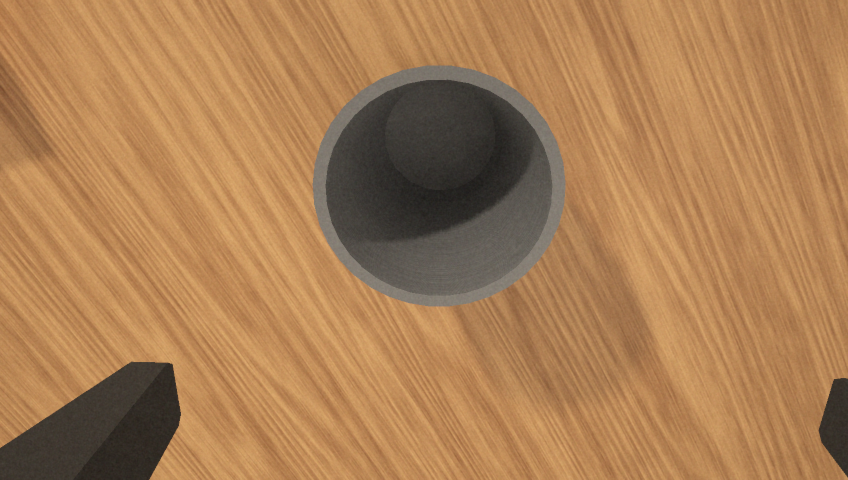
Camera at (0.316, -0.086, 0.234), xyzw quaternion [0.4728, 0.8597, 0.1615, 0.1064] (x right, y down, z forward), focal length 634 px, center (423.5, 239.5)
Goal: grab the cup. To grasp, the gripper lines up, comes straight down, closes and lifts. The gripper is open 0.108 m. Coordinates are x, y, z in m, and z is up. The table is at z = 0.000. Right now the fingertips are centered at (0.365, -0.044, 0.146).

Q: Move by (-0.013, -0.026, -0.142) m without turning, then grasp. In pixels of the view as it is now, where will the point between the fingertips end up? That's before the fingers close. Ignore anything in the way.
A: (427, 99)

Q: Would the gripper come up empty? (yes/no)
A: no

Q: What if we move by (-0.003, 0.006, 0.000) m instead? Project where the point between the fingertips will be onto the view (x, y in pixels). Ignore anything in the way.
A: (539, 402)

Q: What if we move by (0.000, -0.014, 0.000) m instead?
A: (425, 357)

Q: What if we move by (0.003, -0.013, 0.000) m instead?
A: (420, 372)

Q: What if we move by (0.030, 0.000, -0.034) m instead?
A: (411, 399)

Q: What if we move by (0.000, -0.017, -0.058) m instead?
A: (420, 221)

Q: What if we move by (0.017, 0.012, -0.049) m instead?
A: (483, 348)
